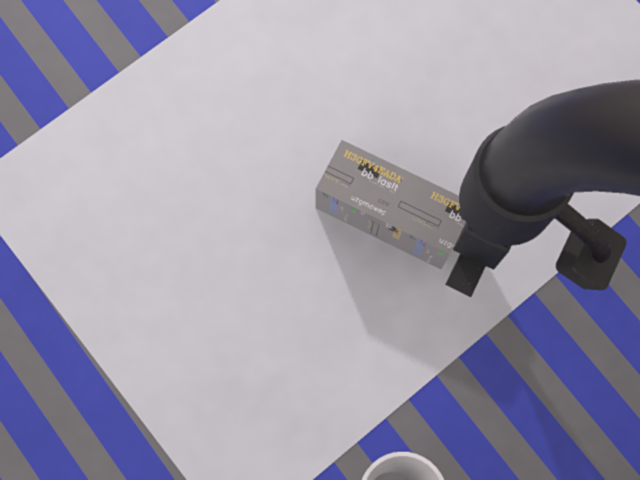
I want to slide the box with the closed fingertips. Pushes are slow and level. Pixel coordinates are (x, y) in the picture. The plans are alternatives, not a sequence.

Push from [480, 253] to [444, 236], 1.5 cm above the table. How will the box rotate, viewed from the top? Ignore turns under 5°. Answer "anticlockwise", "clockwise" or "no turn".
no turn

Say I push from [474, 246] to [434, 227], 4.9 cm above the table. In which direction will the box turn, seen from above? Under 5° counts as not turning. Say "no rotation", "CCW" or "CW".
no rotation

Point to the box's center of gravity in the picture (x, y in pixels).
[392, 205]

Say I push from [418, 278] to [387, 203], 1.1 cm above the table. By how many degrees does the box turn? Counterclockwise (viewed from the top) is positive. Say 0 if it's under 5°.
24

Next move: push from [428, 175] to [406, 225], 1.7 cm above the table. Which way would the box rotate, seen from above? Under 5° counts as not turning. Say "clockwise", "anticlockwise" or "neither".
clockwise

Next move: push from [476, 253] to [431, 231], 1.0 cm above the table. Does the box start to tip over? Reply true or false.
false

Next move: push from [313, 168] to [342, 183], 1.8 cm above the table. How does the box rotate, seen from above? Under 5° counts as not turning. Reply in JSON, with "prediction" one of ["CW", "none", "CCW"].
{"prediction": "none"}

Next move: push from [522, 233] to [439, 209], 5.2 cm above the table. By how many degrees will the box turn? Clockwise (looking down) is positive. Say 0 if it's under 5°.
0

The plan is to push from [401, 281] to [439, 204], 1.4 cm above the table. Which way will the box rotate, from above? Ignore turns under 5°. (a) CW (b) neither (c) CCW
c

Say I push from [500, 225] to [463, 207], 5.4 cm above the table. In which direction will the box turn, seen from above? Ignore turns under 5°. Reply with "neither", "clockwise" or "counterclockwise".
neither
